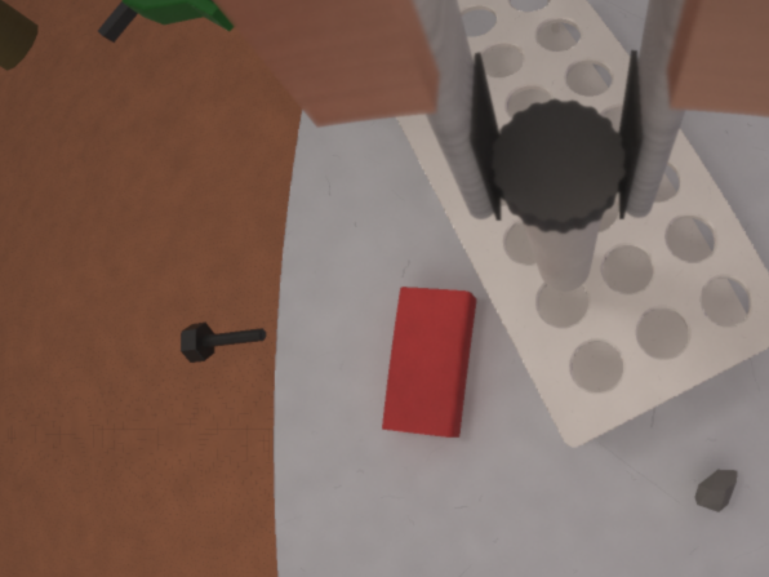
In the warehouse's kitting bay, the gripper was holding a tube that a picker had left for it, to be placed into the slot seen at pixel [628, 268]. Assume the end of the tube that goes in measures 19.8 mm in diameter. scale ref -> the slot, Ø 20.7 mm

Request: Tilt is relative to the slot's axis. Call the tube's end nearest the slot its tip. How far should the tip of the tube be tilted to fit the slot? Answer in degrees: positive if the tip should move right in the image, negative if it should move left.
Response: +3°
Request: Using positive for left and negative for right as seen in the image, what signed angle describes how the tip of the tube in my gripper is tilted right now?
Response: 3°
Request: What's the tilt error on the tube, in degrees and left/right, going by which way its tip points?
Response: 3° left
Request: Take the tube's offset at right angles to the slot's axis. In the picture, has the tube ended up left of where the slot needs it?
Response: Yes
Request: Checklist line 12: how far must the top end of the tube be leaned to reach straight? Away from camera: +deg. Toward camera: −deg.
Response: 6°
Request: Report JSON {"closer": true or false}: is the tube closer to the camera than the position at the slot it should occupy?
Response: {"closer": true}
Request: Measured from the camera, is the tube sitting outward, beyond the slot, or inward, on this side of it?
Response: Inward
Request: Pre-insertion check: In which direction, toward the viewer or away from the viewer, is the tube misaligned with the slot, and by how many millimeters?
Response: Toward the viewer, 2 mm
